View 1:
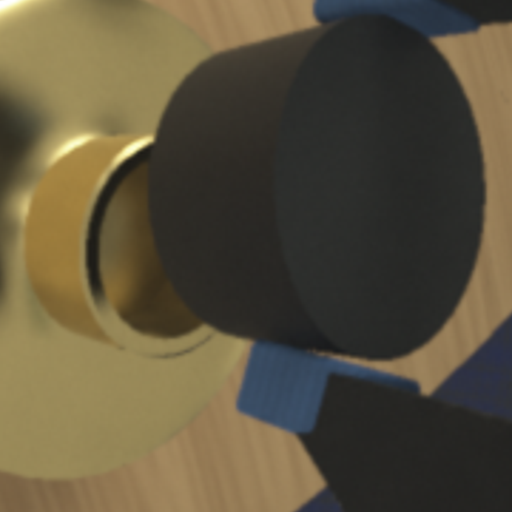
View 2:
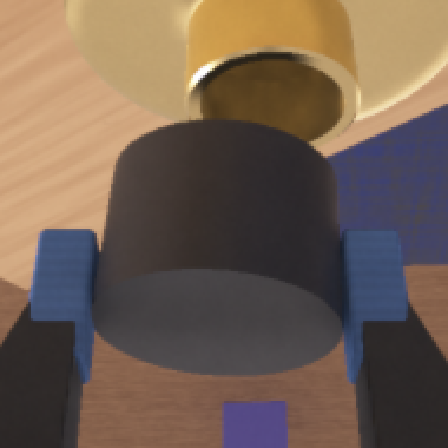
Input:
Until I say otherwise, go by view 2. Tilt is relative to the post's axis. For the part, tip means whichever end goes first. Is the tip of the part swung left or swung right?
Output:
It's swung right.
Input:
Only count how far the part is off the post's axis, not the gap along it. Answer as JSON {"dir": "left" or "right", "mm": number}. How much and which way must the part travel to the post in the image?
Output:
{"dir": "right", "mm": 7.7}
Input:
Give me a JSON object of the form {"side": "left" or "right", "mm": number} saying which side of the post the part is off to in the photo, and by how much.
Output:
{"side": "left", "mm": 7.7}
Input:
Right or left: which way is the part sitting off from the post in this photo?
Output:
left
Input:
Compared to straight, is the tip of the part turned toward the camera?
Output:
Yes
